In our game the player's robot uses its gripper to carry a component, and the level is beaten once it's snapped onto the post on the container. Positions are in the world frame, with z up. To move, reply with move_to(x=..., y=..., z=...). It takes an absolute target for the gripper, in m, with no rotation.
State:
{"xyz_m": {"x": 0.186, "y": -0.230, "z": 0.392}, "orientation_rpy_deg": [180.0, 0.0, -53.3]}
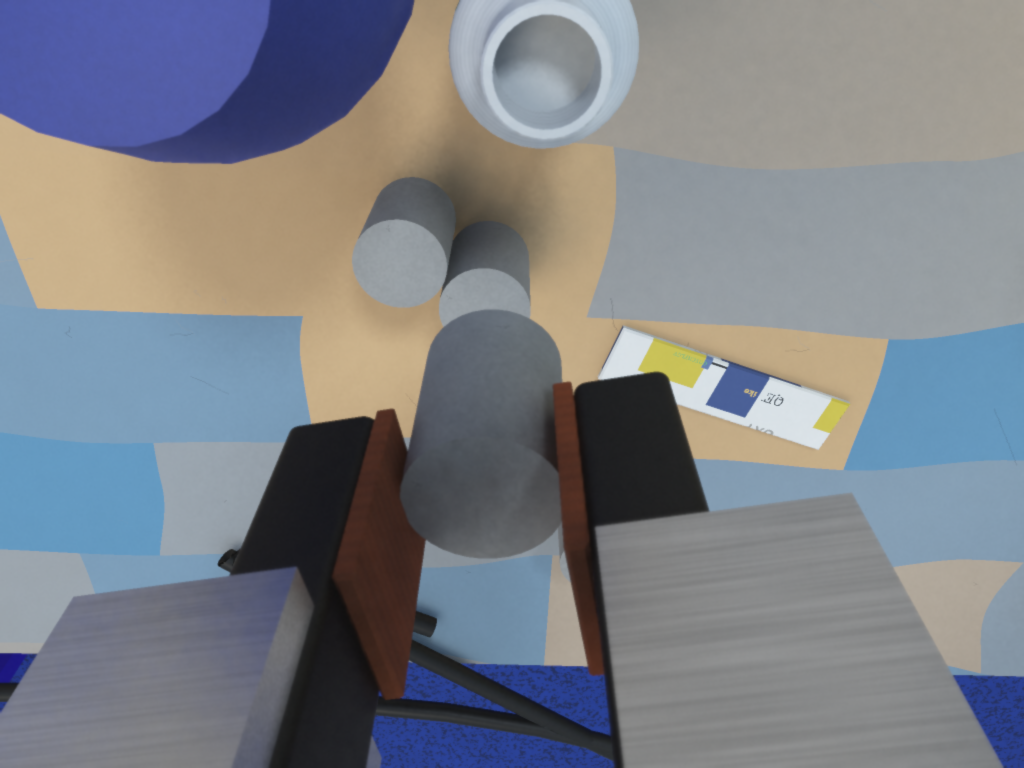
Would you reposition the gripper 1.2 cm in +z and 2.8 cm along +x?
move_to(x=0.214, y=-0.230, z=0.404)
